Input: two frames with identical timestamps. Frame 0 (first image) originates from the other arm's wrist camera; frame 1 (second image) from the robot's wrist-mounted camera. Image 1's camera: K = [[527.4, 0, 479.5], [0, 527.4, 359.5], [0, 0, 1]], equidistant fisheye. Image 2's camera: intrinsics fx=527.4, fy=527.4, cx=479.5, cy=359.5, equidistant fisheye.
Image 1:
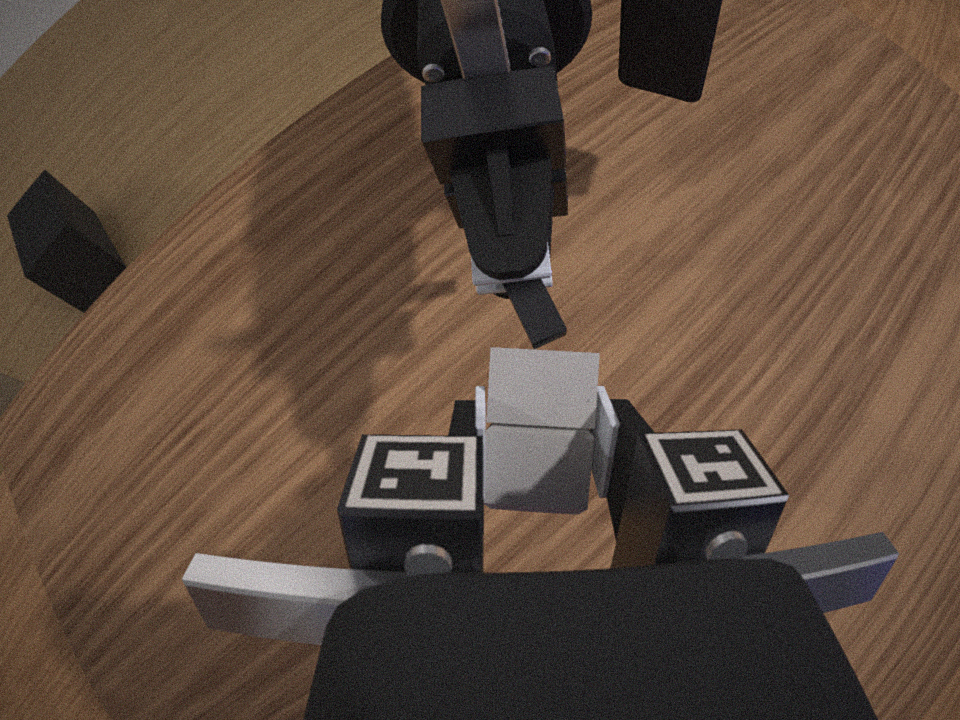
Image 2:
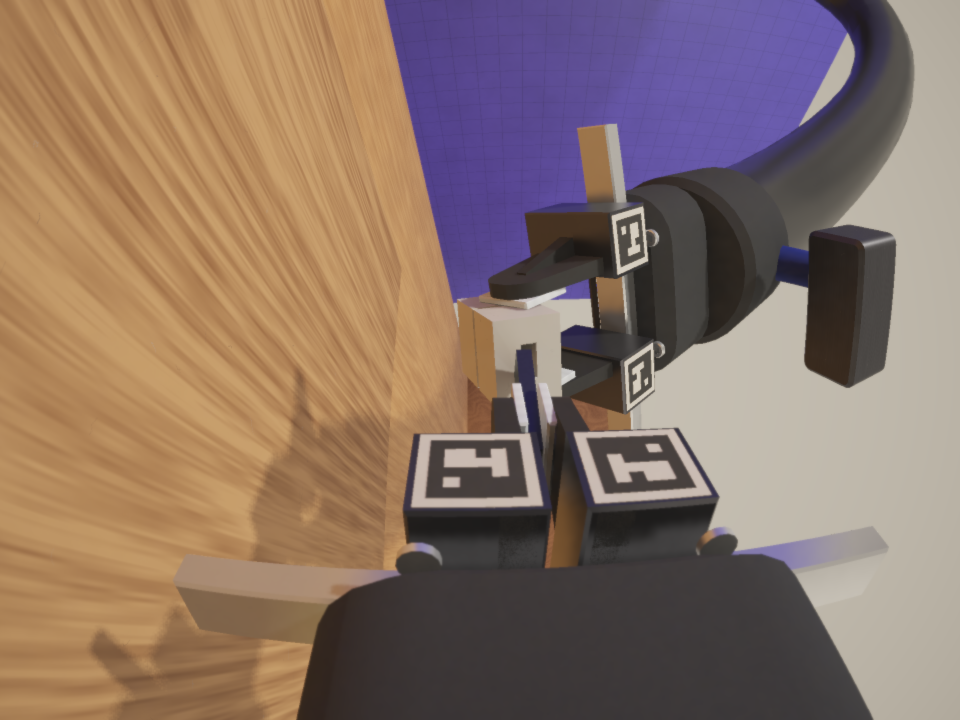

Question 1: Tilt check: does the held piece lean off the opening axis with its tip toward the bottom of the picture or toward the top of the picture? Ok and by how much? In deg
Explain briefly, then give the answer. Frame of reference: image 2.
Tip at (522, 360)
10 mm back along its center line: (526, 396)
If it were straight, that would be at (541, 374)
The difference has a component of 23.2 px toward the bottom of the picture
At about 4.79 px/mm, that's 23.2 / 4.79 = 4.8 mm
Its tail end leans asin(4.8 / 10) = 29° that way, so its tip points toward the top of the picture
Answer: 29° up
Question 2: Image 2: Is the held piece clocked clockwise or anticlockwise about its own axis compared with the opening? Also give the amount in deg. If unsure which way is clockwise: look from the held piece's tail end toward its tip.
0°
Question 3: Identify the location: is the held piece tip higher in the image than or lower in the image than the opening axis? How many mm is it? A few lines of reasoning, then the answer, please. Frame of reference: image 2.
Tip at (522, 360), opening at (528, 361)
Gap along the axis ≈ 2.0 mm
Pushed straight in, it lands at (518, 358)
Its miss has a component of 4.0 px toward the top of the picture
Scale that way ≈ 4.43 px/mm
Offset = 4.0 / 4.43 = 0.9 mm
Answer: 0.9 mm higher
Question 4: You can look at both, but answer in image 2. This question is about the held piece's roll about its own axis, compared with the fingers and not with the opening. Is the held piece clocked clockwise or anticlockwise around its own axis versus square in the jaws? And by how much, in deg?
0°
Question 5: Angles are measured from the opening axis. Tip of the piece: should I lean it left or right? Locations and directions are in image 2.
Left.
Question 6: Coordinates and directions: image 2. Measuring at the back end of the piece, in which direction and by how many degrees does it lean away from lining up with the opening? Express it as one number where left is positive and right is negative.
+14°
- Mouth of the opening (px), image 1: (544, 350)
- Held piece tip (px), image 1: (550, 340)
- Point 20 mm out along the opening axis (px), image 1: (549, 249)
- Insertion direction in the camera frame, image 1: [-0.05, 1.00, 0.02]
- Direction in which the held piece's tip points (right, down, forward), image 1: [0.38, 0.87, -0.30]
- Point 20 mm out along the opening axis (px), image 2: (569, 390)
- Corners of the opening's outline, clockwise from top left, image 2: (520, 345), (535, 343), (536, 377), (522, 379)
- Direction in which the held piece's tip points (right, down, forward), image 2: [-0.02, -0.71, 0.70]
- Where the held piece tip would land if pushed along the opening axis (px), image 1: (550, 350)
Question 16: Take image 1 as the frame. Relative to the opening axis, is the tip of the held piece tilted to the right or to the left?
Right
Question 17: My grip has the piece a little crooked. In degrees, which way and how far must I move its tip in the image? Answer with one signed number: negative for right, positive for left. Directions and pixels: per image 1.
28°
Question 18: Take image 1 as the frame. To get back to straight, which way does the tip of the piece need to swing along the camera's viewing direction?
Away from the camera
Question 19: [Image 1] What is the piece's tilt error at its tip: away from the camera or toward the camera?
The tip is off by 18° toward the camera.
